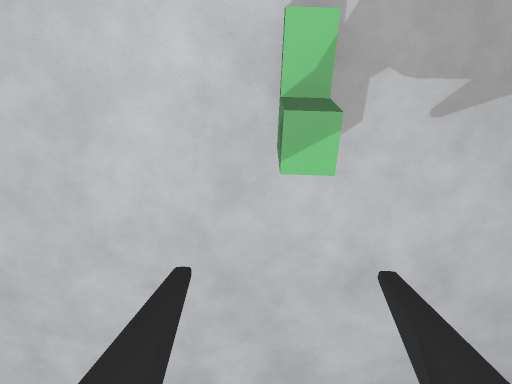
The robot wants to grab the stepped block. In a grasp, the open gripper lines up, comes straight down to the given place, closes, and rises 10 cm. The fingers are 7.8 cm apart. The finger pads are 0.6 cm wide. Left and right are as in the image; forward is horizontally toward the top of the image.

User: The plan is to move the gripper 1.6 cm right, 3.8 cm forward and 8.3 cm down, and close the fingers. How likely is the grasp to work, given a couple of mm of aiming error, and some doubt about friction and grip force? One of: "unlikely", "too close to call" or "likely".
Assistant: likely

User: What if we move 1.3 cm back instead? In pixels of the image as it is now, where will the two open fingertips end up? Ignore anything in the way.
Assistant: (193, 294) and (372, 298)

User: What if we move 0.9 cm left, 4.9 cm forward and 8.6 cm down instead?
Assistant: (198, 110) and (331, 112)

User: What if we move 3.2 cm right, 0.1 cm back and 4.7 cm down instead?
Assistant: (266, 217) and (409, 220)

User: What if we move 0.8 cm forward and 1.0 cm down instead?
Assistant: (194, 242) and (374, 246)
